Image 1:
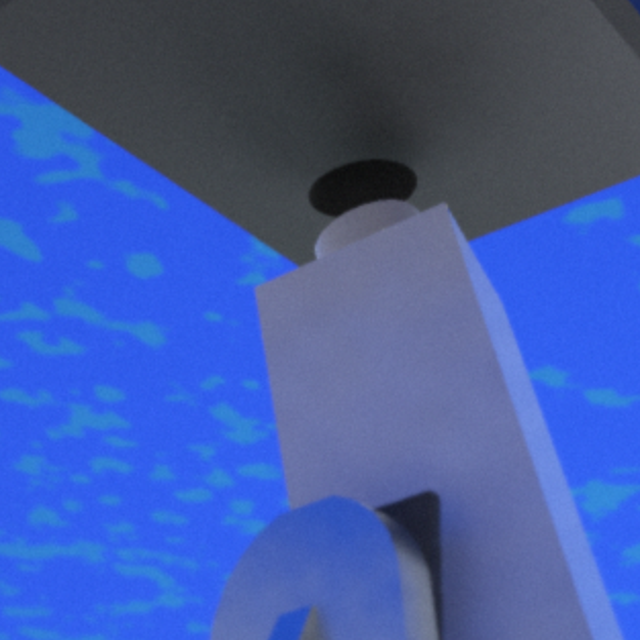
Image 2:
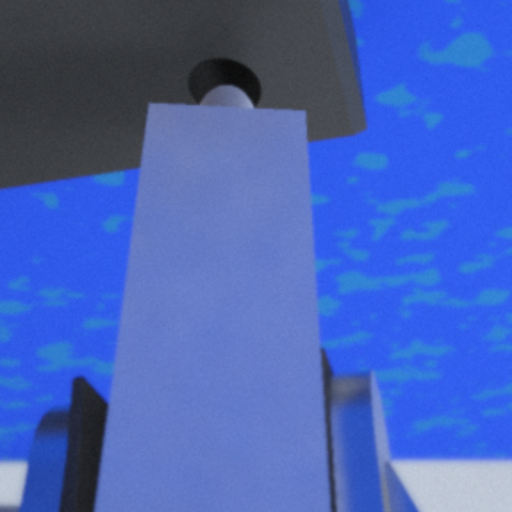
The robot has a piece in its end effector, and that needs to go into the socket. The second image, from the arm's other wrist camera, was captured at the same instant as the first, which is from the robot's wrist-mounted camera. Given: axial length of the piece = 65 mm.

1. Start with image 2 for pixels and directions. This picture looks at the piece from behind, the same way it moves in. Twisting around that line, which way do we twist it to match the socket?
Counterclockwise.

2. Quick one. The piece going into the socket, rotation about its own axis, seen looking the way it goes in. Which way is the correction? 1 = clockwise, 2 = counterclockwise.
2

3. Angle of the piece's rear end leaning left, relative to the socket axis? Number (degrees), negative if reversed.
3

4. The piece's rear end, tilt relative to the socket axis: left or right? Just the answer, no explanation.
left

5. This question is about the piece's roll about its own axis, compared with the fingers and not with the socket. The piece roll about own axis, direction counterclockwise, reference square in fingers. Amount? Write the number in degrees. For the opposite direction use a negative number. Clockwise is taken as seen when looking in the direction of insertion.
-16

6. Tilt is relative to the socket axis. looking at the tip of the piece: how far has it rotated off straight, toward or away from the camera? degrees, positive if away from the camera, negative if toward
+18°

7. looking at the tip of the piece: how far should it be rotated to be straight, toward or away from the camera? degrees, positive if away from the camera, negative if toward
-18°

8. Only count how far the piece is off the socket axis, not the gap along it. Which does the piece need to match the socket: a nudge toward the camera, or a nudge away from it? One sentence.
It needs a nudge away from the camera.

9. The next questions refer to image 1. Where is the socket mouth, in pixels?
(362, 189)

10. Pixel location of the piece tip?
(366, 230)

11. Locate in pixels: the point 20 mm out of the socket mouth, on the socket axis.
(346, 351)

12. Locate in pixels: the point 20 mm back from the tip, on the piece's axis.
(405, 376)

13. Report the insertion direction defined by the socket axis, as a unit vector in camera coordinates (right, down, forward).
[0.03, -0.83, 0.56]

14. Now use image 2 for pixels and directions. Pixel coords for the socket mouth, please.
(225, 88)

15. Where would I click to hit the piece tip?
(225, 121)

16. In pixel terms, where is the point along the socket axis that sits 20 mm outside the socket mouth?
(230, 229)

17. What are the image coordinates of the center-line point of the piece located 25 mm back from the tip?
(219, 274)

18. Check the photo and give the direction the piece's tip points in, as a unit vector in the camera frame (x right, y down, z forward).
[0.00, -0.64, 0.77]

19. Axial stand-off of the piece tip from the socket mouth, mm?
5.7 mm

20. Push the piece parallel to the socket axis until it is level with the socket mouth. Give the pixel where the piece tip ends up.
(224, 83)

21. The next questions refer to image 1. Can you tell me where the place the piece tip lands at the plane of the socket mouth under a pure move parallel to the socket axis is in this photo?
(370, 187)
